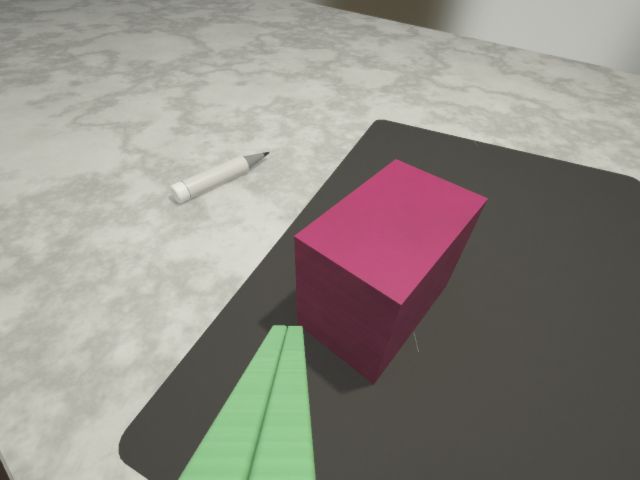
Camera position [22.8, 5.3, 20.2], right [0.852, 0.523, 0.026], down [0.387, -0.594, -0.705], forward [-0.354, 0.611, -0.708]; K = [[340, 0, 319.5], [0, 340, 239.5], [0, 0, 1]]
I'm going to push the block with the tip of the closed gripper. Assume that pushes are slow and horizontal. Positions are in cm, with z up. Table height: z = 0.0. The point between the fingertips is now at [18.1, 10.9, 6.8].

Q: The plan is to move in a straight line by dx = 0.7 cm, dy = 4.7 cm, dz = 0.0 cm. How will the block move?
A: It slides along with almost no turn.

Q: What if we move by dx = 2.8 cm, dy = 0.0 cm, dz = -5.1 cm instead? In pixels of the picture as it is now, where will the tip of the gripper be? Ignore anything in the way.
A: [336, 417]

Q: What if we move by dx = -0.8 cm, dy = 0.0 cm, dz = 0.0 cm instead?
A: [272, 331]
